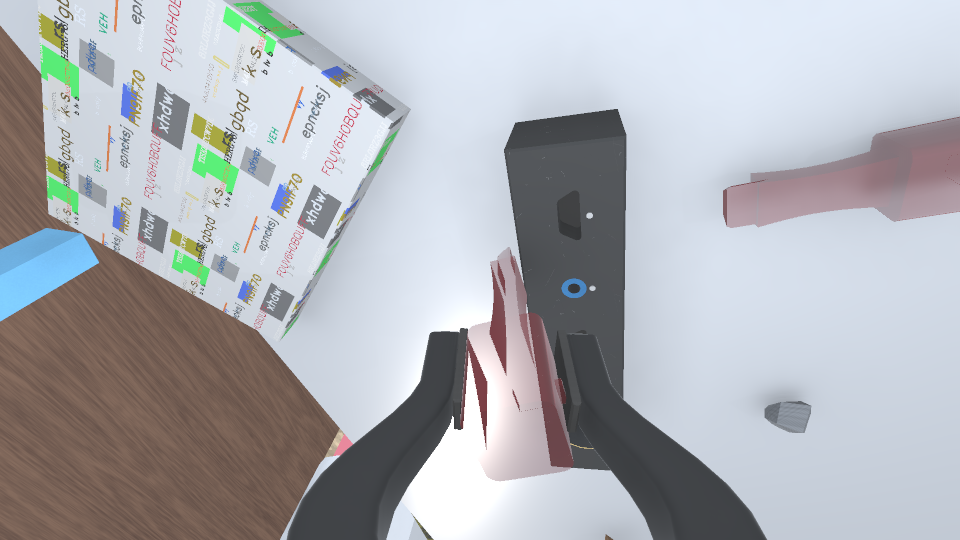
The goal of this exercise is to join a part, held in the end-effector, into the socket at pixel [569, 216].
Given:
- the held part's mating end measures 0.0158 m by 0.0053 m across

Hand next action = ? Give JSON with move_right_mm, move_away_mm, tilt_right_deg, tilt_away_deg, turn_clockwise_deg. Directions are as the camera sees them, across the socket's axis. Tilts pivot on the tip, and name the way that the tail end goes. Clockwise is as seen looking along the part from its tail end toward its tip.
{"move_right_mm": 17.7, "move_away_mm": -21.4, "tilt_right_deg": -9, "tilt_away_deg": 3, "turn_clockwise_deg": 8}
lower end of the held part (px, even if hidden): (508, 265)
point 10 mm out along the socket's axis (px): (568, 232)
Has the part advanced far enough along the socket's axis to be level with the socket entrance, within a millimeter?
yes
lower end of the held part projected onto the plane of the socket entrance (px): (508, 264)
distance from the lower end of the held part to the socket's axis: 28 mm
